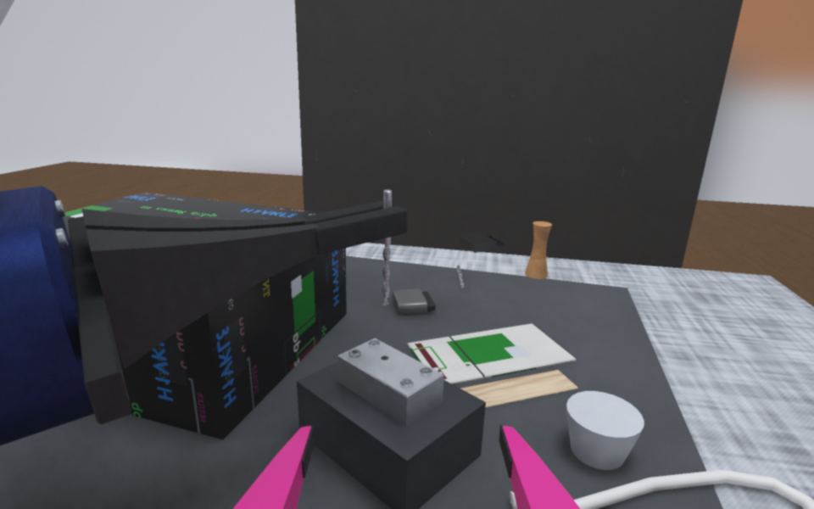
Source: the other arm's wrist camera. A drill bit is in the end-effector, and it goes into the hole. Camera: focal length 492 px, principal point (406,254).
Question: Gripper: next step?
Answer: It's lined up and straight, so push it straight in.
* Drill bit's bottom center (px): (385,304)
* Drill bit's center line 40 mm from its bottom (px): (387,214)
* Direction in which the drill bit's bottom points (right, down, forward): [-0.03, 0.94, 0.34]
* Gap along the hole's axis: 26.5 mm
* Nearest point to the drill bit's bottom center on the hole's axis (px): (385,304)
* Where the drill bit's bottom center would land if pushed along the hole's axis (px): (384,358)
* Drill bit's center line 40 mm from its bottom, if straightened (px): (386,214)
